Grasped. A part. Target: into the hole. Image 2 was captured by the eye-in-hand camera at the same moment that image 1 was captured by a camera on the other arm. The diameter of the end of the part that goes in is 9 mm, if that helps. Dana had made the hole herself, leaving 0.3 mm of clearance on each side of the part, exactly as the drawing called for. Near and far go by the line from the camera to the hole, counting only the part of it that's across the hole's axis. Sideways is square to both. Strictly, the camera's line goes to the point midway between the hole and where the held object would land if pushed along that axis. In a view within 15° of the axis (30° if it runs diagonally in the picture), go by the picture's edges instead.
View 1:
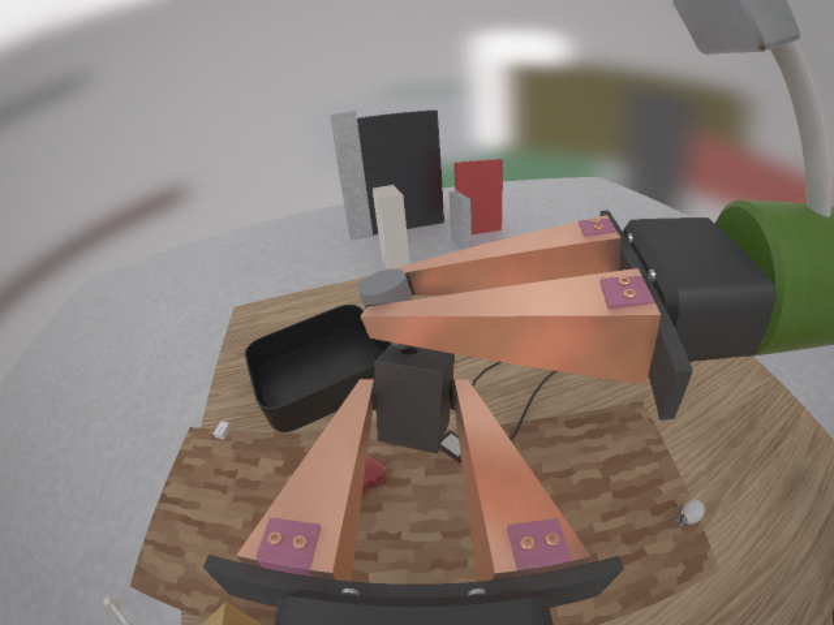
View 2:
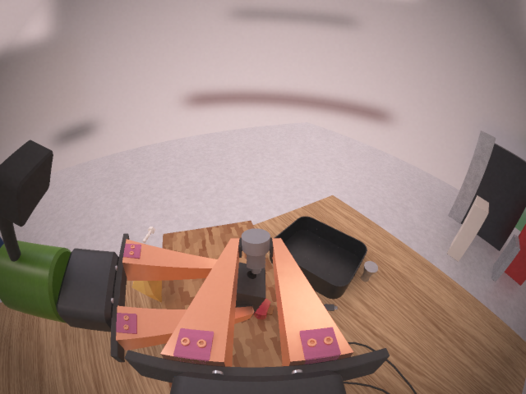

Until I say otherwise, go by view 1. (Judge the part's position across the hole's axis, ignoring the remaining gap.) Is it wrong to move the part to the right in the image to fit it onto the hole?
No
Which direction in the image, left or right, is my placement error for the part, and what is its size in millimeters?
Left, 2.6 mm
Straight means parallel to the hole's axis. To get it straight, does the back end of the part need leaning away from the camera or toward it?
Away from the camera
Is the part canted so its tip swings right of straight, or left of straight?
Right
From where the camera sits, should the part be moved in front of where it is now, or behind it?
in front
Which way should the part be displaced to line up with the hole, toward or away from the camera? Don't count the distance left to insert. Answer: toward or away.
toward
